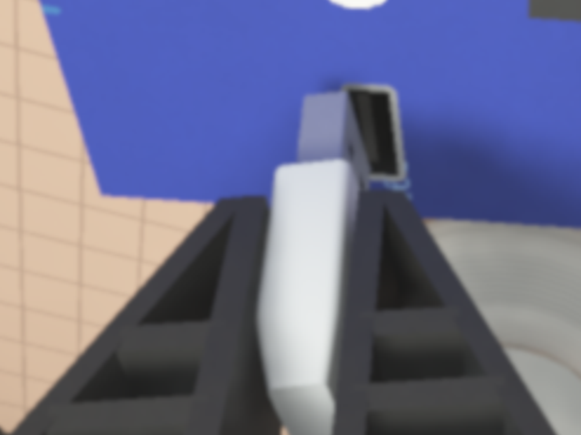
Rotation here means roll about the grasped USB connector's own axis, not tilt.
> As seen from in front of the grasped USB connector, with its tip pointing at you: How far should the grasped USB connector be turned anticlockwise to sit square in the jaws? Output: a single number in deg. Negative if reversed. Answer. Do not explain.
+5
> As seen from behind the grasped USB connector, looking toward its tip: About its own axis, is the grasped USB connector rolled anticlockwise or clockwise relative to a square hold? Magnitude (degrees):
5 deg anticlockwise
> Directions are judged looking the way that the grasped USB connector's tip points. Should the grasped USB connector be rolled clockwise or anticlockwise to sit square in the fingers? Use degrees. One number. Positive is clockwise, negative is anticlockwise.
+5
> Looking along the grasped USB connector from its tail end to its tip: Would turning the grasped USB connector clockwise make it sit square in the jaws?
Yes
